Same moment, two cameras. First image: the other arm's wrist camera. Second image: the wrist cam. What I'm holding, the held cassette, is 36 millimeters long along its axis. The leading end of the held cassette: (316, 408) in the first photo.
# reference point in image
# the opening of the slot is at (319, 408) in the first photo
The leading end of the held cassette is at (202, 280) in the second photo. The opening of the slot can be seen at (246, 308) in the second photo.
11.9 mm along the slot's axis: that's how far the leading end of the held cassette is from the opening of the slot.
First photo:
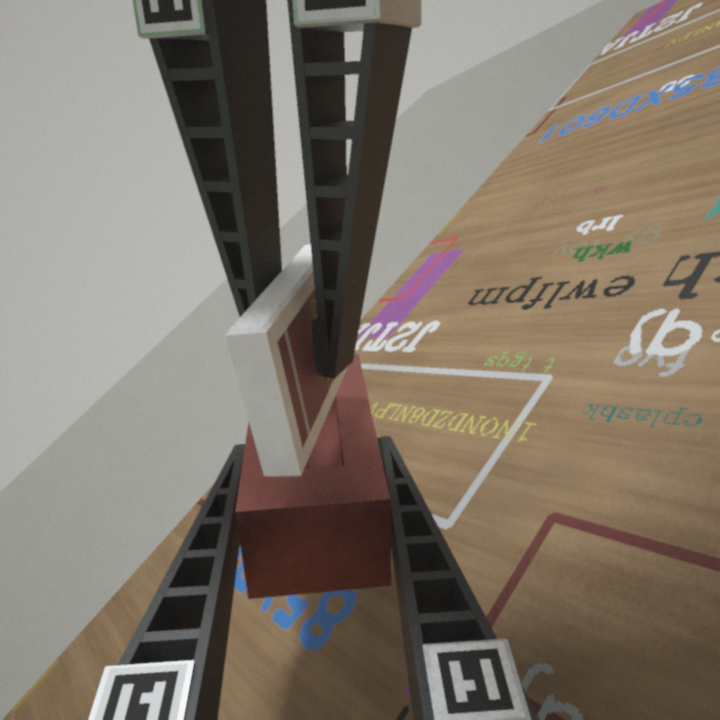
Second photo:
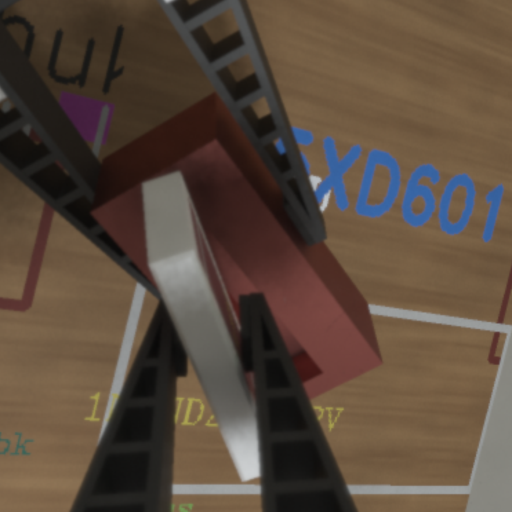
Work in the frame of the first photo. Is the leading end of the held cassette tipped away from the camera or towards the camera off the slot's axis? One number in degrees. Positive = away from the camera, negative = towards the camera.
0

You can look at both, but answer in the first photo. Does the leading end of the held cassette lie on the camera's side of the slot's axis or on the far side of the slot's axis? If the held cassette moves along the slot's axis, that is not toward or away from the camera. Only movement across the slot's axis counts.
Camera's side

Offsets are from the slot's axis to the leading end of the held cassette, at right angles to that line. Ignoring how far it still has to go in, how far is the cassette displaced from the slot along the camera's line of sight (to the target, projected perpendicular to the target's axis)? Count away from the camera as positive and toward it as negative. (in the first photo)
-21.2 mm

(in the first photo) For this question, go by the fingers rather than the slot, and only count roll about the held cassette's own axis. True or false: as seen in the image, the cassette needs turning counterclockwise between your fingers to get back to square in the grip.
False

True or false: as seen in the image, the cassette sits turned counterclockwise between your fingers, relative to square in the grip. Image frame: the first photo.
True

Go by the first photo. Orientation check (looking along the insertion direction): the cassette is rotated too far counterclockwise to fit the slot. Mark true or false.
False

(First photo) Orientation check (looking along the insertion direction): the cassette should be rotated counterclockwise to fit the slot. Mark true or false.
True

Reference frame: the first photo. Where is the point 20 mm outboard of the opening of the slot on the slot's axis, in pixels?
(314, 347)

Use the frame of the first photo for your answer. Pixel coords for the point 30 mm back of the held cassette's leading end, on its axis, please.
(292, 302)

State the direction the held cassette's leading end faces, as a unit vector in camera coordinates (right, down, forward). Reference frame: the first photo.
[0.16, 0.89, 0.43]

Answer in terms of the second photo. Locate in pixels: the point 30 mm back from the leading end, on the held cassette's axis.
(216, 358)

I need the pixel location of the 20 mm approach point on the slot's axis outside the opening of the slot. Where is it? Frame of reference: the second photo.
(249, 360)

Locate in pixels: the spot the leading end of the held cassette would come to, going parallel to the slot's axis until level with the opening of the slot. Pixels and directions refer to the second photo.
(203, 252)

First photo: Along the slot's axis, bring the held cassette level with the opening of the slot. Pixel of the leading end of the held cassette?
(319, 446)

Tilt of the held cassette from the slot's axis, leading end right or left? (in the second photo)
Left

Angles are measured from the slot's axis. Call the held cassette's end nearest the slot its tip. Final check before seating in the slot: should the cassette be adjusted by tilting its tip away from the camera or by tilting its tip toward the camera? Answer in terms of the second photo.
It should be adjusted by tilting its tip 4° toward the camera.

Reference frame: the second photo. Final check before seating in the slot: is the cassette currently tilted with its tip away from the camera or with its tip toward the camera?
It is tilted with its tip 4° away from the camera.

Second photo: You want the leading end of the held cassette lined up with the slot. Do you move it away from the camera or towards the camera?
Away

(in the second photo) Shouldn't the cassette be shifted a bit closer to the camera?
No
